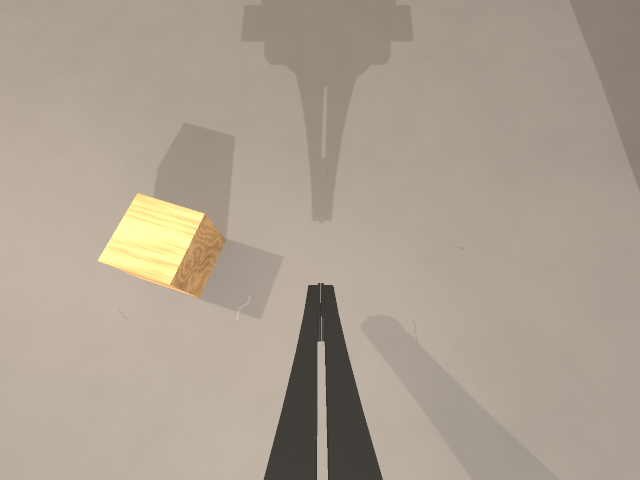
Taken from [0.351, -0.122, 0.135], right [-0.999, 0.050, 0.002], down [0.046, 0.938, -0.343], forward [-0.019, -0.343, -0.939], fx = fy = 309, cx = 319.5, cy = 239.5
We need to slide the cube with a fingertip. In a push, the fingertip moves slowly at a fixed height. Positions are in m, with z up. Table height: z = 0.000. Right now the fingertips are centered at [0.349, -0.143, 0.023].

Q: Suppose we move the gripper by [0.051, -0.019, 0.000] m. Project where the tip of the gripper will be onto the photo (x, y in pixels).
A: [186, 250]

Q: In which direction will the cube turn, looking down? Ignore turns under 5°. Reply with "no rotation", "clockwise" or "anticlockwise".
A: no rotation

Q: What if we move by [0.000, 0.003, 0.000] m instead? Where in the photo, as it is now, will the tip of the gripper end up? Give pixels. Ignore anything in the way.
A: [321, 300]

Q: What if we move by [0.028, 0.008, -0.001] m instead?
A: [243, 321]

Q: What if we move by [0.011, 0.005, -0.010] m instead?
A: [293, 312]

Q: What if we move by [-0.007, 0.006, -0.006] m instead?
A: [339, 310]

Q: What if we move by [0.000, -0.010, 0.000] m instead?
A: [319, 265]
